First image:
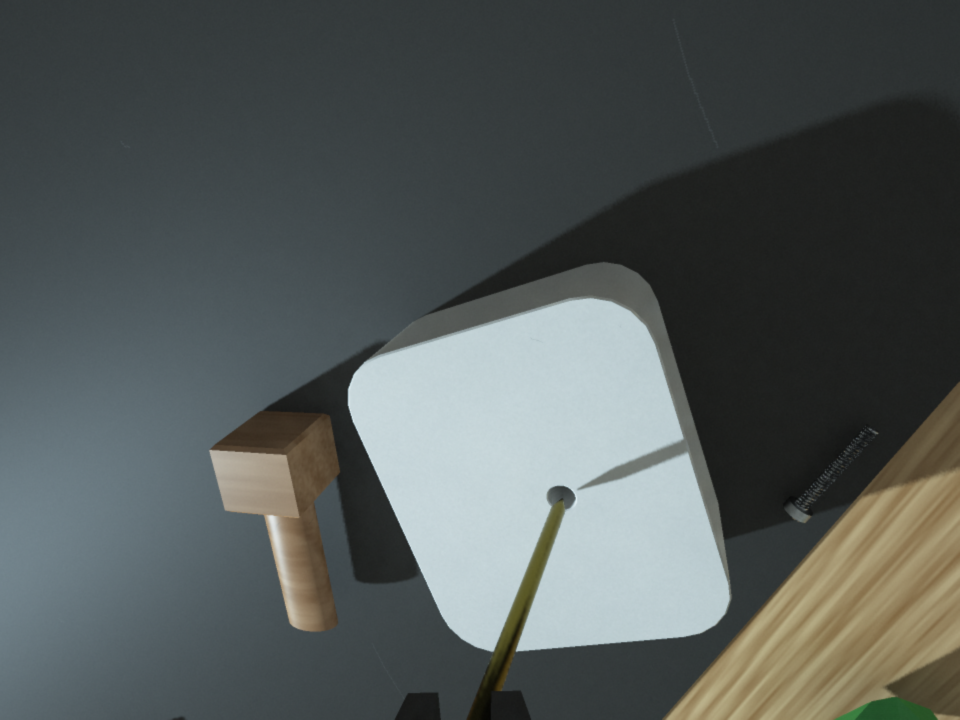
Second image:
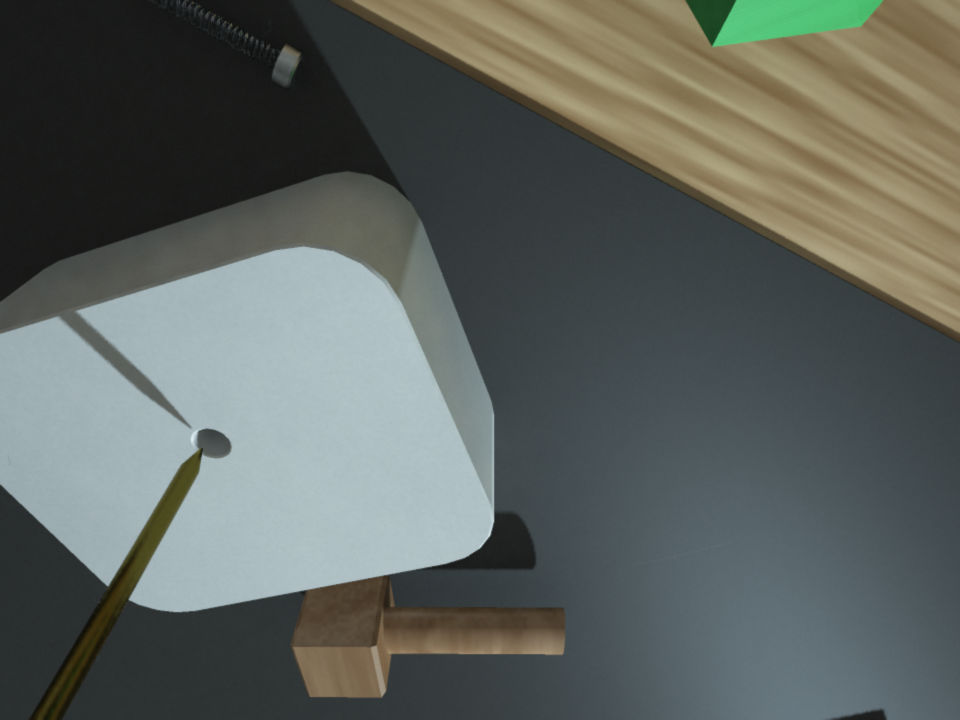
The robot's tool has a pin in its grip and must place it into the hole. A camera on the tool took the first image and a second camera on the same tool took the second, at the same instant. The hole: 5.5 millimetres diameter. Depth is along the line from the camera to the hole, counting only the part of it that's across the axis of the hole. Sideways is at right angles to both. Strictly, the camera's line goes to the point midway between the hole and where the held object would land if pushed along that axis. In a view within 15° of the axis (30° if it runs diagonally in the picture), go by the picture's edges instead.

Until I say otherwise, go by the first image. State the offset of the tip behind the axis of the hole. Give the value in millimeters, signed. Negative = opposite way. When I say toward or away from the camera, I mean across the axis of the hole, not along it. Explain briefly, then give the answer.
The first image: tip at (562, 499), hole at (561, 498)
The second image: tip at (201, 448), hole at (211, 443)
Let g be the gap along the axis, d the offset away from the first image's camera, and s the offset to the right in the first image
s ≈ 0.2 mm
In the first image it looks 0.1 mm out along the axis: 0.56 g + 0.83 d = 0.1
In the second image it looks 1.2 mm out along the axis: 0.74 g - 0.24 d - 0.63 s = 1.2
Solving: g = 1.5 mm, d = -0.9 mm
Answer: -0.9

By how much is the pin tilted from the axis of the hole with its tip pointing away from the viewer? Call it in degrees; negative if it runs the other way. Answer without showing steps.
2

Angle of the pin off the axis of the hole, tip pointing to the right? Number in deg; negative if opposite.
3
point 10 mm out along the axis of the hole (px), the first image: (553, 528)
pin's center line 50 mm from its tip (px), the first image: (481, 711)
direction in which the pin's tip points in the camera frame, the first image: [0.31, -0.31, 0.90]
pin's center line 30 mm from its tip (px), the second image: (88, 645)
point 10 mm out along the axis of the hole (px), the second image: (184, 493)
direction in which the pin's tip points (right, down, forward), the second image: [0.06, -0.61, 0.79]
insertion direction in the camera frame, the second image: [0.02, -0.57, 0.82]
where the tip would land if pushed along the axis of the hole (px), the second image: (205, 441)
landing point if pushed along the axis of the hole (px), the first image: (563, 494)

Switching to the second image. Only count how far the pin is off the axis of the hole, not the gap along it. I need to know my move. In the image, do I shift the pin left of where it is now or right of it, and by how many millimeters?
Right of it, 0.9 mm

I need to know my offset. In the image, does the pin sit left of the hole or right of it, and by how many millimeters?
Left of it, 0.9 mm
